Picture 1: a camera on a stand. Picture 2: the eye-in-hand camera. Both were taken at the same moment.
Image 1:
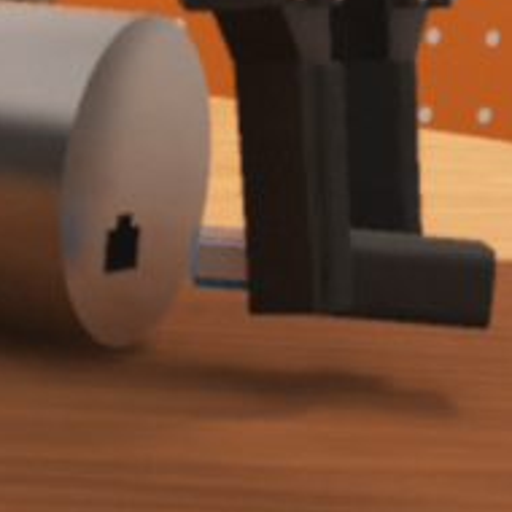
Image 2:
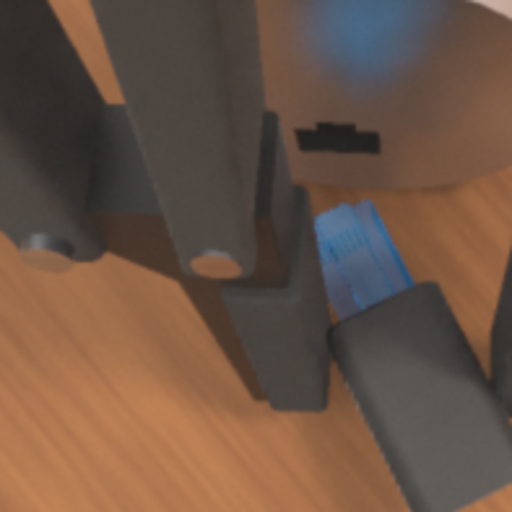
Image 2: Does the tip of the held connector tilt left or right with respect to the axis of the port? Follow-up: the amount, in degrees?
28 deg left

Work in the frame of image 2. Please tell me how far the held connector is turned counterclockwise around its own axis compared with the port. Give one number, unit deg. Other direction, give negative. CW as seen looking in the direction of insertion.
0

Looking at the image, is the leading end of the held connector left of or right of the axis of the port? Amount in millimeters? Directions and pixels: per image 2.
0.1 mm left
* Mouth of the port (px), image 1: (122, 249)
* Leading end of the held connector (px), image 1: (192, 260)
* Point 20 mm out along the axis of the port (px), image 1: (237, 266)
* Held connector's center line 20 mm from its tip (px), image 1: (321, 271)
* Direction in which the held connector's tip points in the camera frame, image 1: [-0.99, -0.08, 0.14]
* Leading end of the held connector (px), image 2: (334, 223)
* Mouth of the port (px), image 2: (338, 141)
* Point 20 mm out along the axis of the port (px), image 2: (332, 273)
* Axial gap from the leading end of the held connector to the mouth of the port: 12.4 mm
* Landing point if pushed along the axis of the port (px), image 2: (337, 142)
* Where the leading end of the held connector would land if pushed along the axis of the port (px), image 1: (121, 250)

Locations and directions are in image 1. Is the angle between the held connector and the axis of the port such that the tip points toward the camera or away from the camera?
Toward

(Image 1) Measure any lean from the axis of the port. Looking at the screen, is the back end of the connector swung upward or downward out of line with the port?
upward

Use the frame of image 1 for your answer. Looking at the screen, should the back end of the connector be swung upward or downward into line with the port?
downward
